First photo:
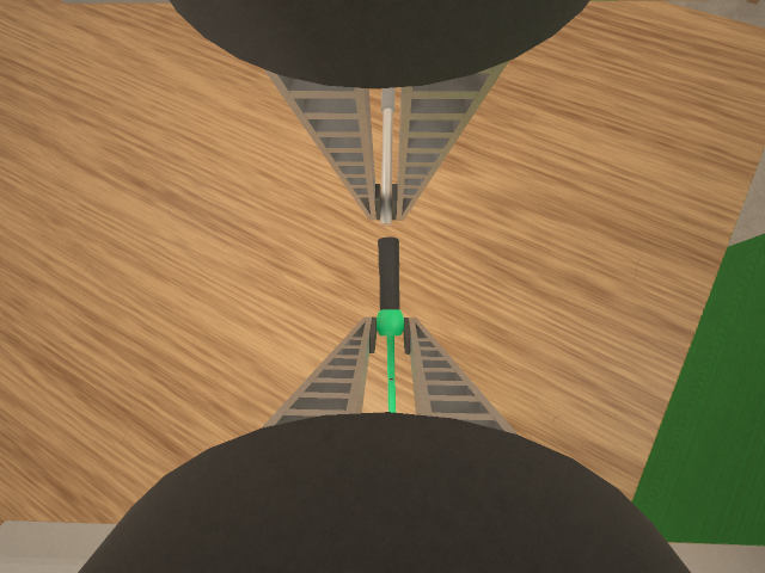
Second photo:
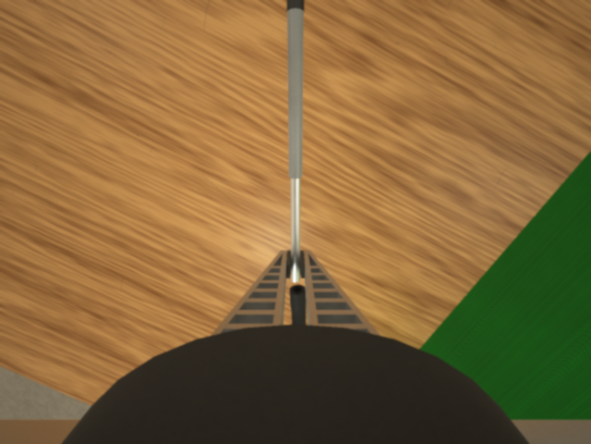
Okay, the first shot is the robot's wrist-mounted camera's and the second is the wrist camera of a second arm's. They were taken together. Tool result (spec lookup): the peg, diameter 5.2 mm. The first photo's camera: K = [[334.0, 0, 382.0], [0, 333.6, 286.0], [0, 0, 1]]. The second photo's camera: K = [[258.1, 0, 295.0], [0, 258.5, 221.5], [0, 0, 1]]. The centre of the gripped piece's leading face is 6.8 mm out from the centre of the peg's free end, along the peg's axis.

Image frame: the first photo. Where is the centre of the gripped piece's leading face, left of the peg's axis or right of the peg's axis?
right
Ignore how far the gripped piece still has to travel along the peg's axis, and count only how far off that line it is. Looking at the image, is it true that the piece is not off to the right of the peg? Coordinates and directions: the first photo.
No
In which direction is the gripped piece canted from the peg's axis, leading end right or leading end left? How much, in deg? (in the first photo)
2° left
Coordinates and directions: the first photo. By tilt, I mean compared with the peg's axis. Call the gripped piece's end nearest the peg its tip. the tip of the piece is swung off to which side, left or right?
left
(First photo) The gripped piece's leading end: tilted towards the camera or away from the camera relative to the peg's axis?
towards
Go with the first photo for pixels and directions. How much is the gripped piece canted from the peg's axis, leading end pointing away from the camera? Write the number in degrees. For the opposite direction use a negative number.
-3
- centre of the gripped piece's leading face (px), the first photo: (388, 239)
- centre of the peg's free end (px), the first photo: (385, 224)
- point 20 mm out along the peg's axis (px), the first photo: (385, 267)
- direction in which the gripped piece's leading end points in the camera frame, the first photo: [-0.02, -0.99, 0.12]
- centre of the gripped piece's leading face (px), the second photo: (297, 289)
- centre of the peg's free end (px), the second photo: (295, 279)
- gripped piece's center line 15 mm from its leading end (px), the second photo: (298, 309)
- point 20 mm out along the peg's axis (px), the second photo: (295, 309)
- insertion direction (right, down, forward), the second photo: [0.00, -0.94, -0.34]
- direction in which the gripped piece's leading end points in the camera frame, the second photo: [-0.04, -0.92, -0.39]
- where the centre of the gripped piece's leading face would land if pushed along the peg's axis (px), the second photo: (297, 279)
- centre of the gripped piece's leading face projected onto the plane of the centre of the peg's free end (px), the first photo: (388, 225)
